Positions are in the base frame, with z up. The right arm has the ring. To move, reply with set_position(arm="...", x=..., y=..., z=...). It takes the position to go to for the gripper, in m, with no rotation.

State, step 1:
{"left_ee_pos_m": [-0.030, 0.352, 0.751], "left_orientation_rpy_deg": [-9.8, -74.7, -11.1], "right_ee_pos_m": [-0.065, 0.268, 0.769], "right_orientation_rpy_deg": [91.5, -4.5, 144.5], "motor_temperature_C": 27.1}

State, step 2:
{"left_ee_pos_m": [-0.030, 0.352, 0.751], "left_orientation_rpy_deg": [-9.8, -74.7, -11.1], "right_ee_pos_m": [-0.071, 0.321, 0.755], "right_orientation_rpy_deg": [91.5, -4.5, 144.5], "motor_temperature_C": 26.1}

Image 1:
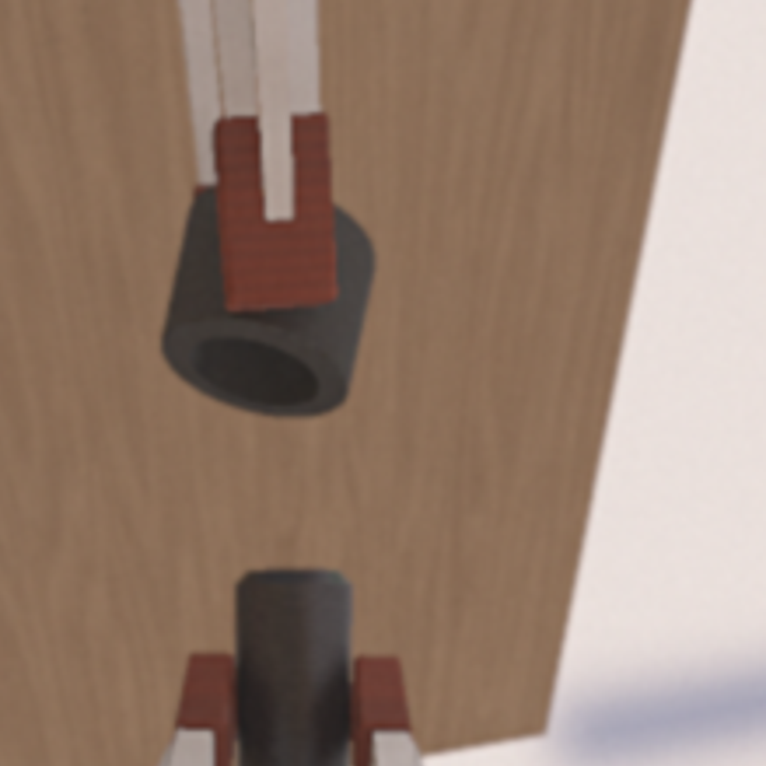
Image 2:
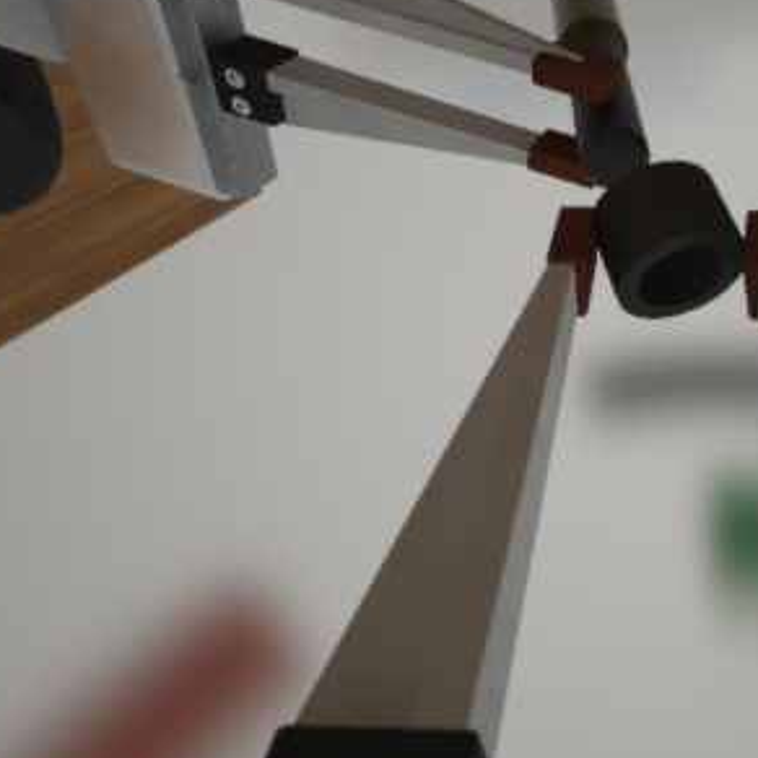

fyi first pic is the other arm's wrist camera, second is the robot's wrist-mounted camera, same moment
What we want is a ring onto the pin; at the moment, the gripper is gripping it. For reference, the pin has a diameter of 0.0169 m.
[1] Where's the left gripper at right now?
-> [-0.030, 0.352, 0.751]
